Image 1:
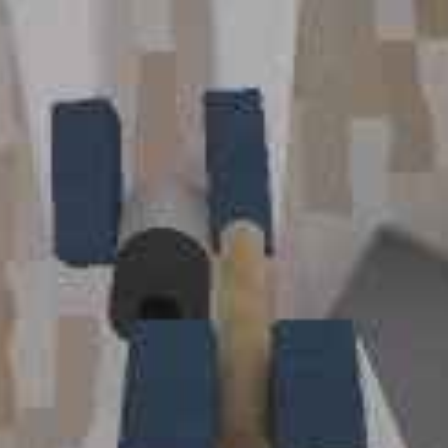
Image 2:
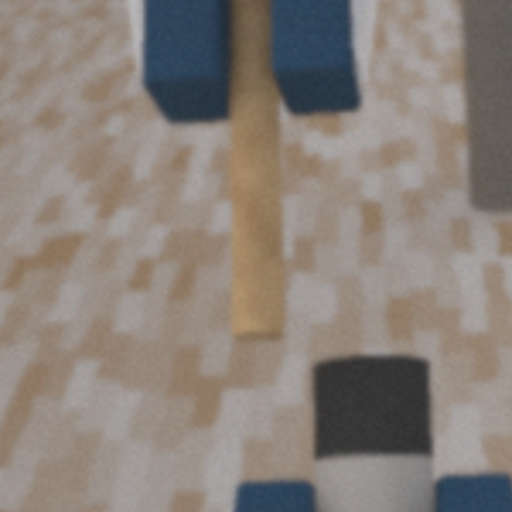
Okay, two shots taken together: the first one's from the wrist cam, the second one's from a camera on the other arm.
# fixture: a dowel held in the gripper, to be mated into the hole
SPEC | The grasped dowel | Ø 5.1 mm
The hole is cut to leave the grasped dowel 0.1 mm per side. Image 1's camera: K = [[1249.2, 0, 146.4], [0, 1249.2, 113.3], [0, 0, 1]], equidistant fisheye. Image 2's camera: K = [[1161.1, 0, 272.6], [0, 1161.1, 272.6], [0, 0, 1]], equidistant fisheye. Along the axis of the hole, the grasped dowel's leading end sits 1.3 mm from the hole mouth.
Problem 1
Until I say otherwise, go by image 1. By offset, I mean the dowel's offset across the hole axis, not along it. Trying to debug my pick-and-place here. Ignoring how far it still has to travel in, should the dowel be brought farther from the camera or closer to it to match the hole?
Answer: Farther
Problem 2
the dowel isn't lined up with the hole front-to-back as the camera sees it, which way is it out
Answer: forward, toward the camera
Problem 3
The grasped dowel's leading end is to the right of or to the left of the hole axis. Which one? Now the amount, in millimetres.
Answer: right, 9 mm
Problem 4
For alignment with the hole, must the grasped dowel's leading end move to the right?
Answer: no
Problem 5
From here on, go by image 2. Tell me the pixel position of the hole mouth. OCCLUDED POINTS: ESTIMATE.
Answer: [371, 364]
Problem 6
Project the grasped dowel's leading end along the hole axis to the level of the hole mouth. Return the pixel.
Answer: [258, 349]
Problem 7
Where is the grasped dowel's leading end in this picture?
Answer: [258, 336]
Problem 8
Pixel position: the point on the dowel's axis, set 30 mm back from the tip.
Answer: [254, 52]
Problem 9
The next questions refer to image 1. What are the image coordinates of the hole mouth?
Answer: [158, 313]
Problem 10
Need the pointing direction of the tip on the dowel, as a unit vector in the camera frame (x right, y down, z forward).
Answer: [0.06, -0.44, 0.90]
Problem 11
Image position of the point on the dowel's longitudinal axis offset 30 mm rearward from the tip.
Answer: [242, 406]
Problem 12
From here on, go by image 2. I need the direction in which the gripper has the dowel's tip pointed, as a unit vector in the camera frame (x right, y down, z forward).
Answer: [0.02, 0.97, -0.25]
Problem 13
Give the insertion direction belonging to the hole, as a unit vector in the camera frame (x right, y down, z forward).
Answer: [0.02, 0.97, -0.25]
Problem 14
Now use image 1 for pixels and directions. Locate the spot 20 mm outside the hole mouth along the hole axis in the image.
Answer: [148, 420]
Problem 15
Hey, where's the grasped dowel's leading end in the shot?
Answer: [241, 239]
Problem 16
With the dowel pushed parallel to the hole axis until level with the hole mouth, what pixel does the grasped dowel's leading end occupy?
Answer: [241, 233]
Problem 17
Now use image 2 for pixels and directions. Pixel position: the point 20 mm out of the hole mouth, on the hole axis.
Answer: [364, 183]
